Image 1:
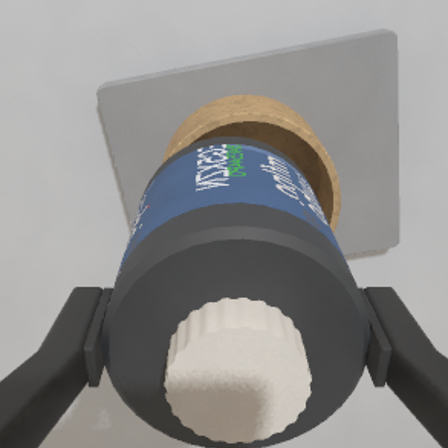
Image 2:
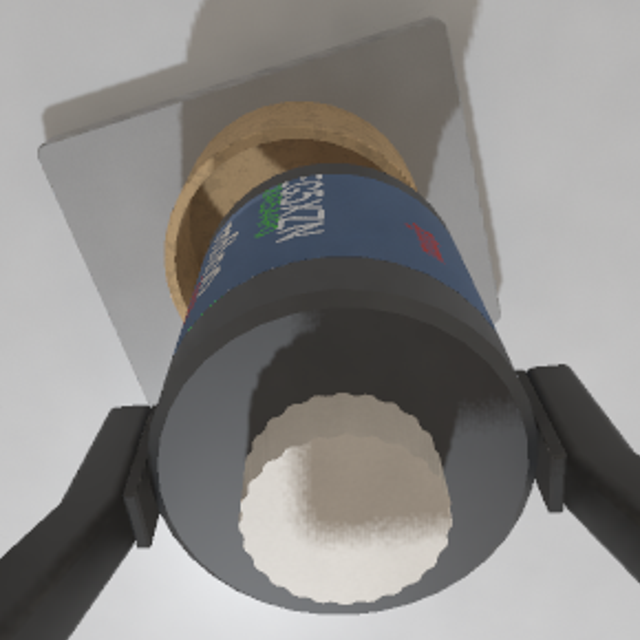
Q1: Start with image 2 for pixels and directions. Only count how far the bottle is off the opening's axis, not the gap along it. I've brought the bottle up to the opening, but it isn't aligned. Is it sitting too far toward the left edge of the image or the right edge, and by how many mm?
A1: The right edge, 8 mm
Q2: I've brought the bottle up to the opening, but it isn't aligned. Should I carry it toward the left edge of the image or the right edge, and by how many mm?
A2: The left edge, 8 mm
